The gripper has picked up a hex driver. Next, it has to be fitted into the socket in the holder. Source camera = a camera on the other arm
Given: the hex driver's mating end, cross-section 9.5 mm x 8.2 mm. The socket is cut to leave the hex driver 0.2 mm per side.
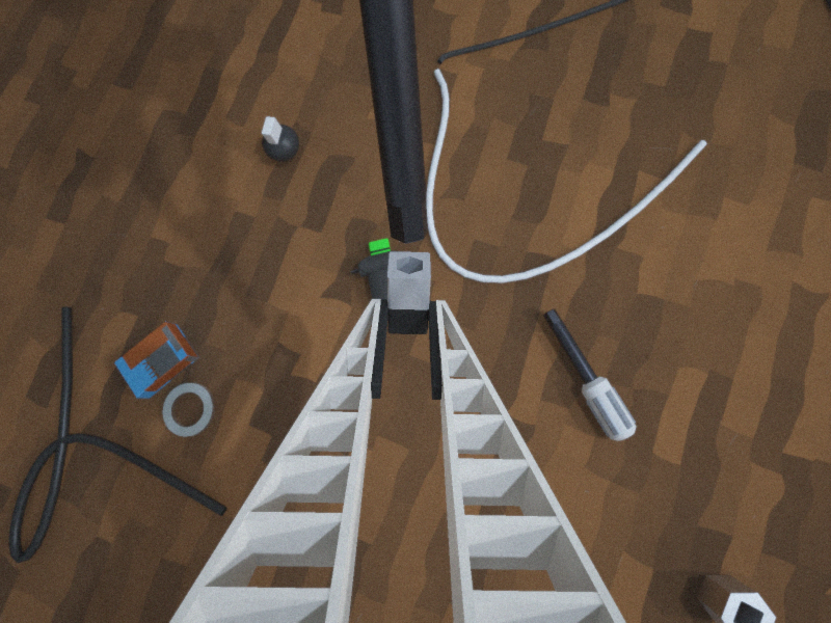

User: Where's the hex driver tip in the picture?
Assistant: (409, 234)

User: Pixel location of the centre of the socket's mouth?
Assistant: (409, 264)

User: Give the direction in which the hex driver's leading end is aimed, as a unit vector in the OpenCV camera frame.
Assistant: [0.08, 0.75, 0.65]

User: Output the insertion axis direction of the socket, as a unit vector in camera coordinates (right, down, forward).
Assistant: [-0.03, 0.76, 0.65]

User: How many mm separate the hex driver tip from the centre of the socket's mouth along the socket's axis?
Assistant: 25 mm

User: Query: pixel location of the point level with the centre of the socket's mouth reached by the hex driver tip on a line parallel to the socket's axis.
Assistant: (408, 313)

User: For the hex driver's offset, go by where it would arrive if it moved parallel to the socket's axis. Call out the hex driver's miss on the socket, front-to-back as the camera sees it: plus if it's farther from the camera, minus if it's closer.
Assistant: -24 mm

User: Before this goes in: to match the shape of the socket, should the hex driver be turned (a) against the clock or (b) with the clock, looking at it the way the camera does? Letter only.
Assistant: a

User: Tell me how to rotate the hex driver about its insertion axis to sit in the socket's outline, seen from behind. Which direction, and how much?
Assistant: Counterclockwise, 12 degrees

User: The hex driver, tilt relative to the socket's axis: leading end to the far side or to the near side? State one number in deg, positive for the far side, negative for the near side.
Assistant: 0
